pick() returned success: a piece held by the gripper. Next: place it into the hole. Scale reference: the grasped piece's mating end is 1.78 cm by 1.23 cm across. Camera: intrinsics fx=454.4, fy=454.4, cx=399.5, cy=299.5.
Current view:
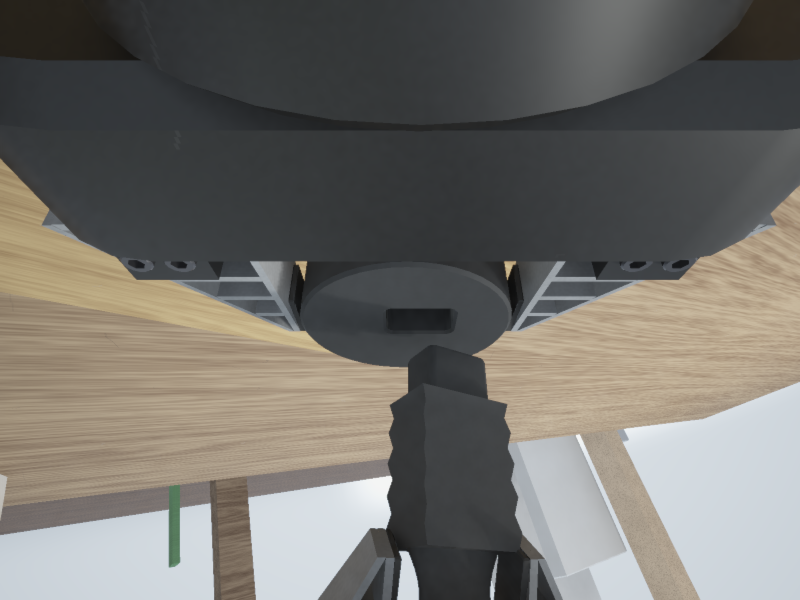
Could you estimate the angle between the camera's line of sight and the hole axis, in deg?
61°

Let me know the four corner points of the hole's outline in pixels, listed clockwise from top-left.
[385, 310], [455, 310], [451, 332], [386, 332]

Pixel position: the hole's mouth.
[419, 321]

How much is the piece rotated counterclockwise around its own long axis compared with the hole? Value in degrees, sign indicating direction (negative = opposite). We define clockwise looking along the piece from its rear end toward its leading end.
-29

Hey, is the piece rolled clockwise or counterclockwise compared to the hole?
Clockwise

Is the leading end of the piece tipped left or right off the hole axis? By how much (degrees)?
Right, 1°

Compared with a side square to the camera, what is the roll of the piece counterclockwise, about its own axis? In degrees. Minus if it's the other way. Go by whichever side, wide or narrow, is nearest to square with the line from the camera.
-35

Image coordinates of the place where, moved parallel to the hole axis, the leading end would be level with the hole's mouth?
[444, 328]

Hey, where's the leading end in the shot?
[446, 360]

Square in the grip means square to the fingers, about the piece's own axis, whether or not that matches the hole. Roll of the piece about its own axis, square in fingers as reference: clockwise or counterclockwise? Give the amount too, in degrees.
Clockwise, 17°

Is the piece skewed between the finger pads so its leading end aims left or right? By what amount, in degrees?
Right, 2°

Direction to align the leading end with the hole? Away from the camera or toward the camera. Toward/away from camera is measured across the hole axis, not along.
Toward

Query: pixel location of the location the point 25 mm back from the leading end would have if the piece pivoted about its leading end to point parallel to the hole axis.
[451, 457]

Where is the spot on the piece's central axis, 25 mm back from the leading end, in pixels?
[450, 456]

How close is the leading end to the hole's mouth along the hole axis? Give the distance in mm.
9.6 mm
